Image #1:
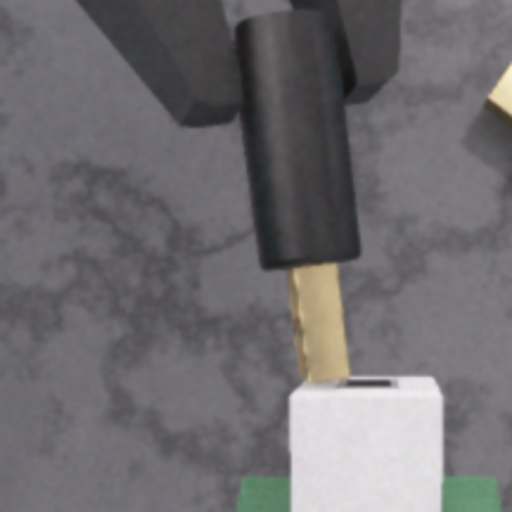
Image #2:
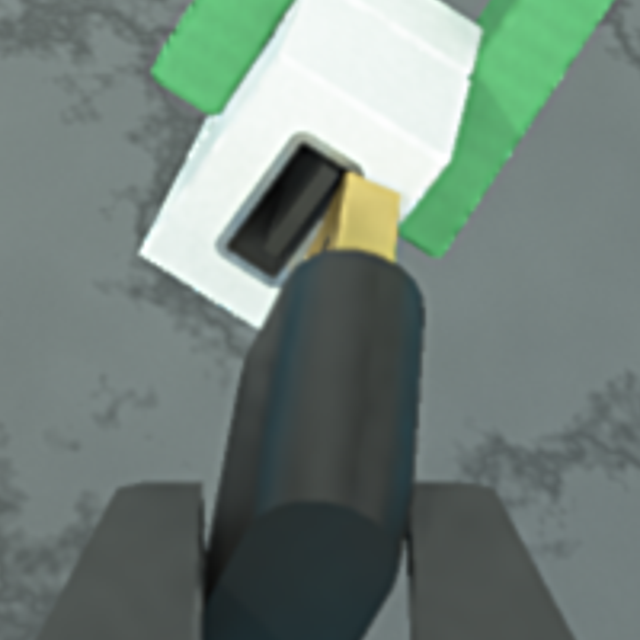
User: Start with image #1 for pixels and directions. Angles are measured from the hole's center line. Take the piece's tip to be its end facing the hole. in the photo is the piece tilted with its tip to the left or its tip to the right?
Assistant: right
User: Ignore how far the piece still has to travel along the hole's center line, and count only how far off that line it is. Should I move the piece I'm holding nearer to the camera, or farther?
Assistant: I should move it farther.
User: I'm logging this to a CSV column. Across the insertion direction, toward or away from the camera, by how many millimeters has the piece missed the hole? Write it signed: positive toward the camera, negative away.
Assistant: 0.9
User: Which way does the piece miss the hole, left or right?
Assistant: left
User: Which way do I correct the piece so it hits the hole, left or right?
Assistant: right
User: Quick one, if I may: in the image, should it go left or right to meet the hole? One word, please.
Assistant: right
